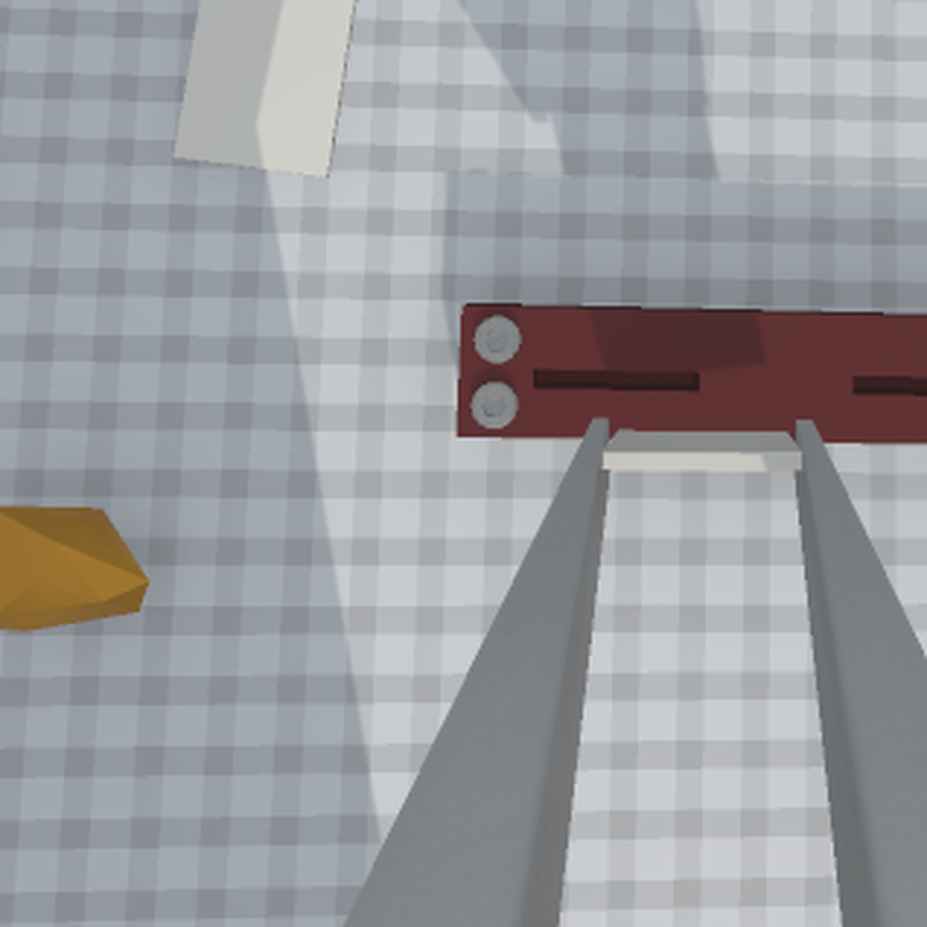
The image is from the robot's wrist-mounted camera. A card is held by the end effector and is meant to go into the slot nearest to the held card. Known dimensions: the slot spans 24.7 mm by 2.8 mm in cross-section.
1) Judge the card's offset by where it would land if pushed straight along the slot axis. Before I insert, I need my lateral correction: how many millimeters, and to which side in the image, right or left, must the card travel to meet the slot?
12.0 mm, left
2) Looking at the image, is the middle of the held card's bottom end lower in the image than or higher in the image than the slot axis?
Lower
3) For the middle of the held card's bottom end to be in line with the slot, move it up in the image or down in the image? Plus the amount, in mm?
Up, 7.6 mm
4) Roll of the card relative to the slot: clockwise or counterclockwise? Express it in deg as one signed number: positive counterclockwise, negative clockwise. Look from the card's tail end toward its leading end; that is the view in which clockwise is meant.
+1
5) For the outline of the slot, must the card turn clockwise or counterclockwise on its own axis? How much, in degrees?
Clockwise, 1 deg
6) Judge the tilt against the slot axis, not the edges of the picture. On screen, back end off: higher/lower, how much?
Higher, 2°
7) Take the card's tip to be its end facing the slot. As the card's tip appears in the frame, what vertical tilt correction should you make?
Tip tilted up
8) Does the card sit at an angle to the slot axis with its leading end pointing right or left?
Right
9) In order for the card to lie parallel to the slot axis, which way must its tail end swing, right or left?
Right
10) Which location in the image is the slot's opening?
[617, 380]
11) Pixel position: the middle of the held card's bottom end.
[702, 438]
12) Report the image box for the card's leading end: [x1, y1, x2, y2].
[618, 430, 786, 446]
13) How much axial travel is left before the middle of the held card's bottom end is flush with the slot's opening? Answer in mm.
Unclear when looking along the axis: probably 0 to 14 mm. A look from the side would help.
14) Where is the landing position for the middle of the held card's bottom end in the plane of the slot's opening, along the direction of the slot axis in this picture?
[697, 432]
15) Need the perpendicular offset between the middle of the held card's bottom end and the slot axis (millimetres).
14.2 mm
